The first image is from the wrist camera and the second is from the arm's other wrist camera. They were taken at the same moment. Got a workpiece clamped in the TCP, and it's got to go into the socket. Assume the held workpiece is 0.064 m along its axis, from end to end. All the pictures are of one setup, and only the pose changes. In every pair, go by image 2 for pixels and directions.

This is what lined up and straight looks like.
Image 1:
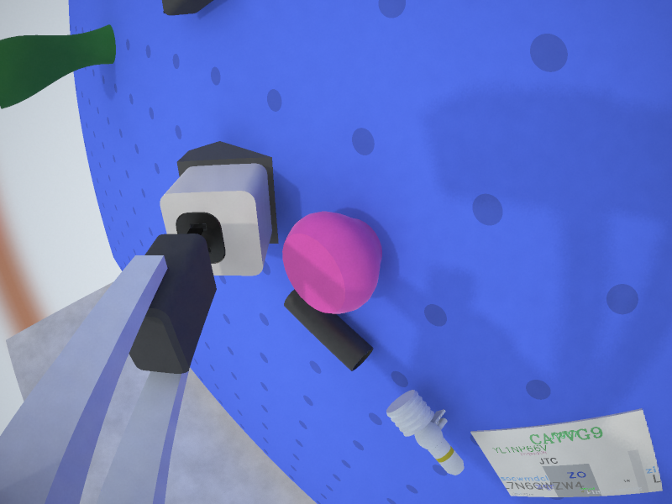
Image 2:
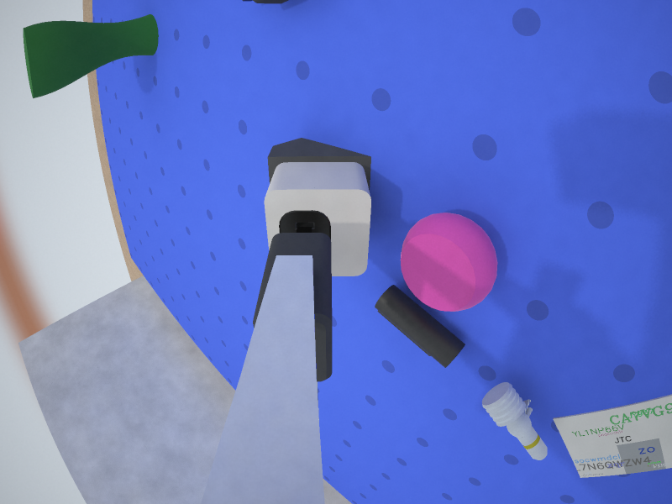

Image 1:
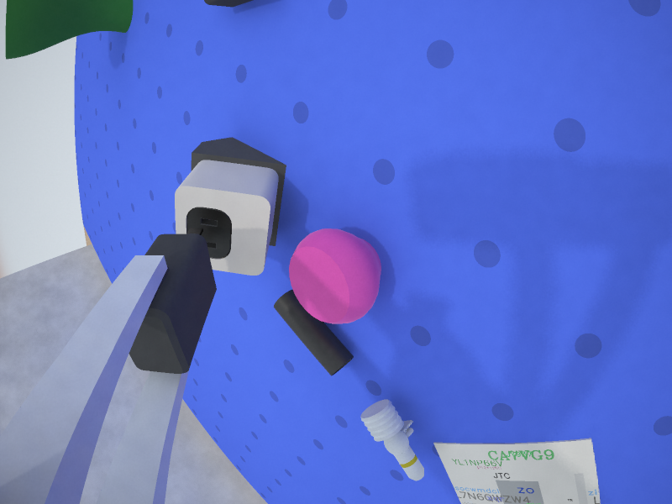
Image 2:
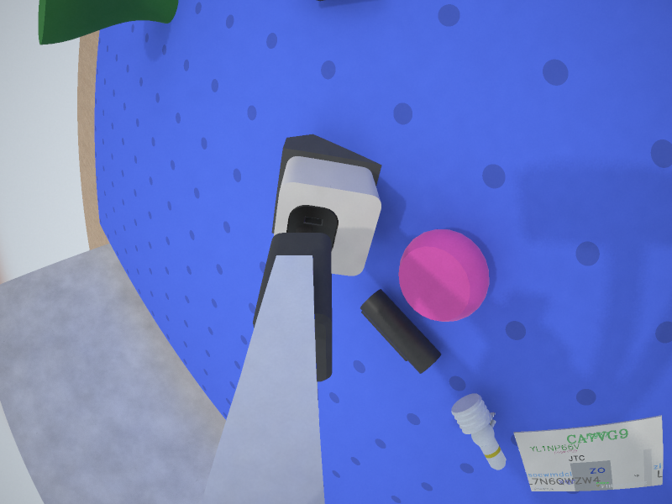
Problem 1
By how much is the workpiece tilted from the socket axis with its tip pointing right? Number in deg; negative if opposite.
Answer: 1

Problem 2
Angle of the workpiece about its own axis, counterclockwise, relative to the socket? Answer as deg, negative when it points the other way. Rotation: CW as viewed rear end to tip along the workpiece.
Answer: 11

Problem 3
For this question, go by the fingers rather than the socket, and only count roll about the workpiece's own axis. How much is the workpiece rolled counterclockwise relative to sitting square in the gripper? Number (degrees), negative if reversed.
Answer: 0

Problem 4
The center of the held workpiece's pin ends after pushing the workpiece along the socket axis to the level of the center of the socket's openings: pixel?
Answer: (305, 232)

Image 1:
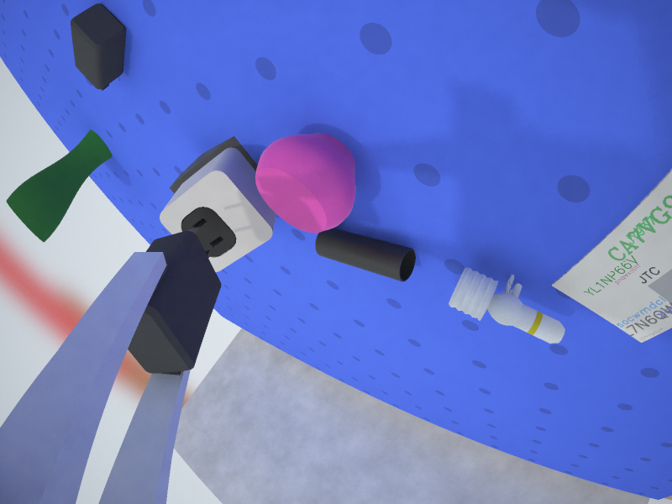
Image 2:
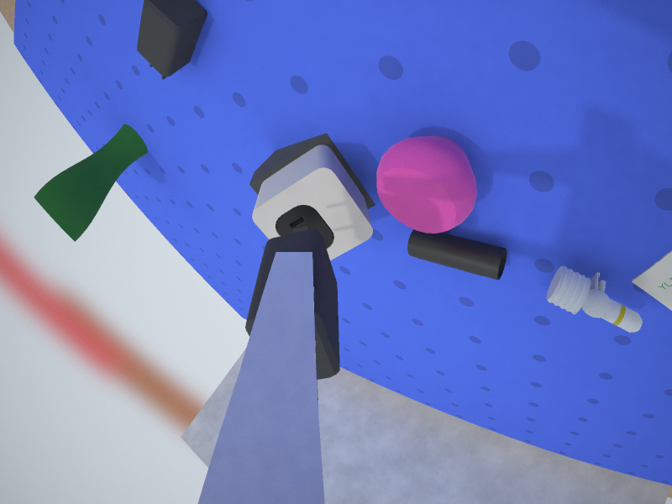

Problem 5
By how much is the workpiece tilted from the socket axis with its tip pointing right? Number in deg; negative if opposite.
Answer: 2

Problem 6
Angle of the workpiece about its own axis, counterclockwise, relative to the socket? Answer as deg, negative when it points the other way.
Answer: -19

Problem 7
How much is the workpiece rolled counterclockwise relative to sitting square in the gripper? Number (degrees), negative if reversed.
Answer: 14

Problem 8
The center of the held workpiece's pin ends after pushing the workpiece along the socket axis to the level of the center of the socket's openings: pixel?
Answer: (305, 223)

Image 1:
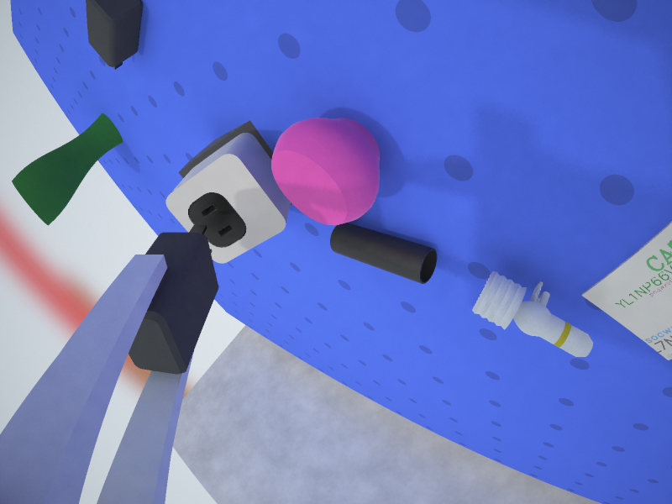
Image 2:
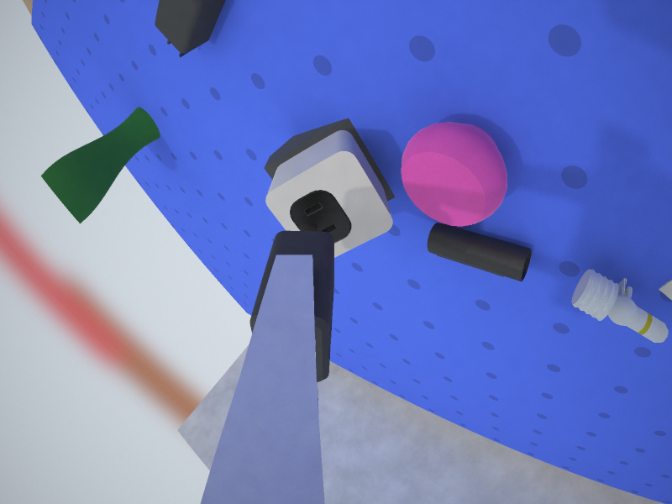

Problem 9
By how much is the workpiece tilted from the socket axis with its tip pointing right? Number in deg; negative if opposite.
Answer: 2

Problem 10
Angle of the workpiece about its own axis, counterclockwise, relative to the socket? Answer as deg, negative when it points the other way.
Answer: -31

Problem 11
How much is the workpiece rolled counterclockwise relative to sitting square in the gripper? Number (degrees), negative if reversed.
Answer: 0

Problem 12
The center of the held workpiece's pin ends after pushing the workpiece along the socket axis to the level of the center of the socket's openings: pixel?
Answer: (311, 226)
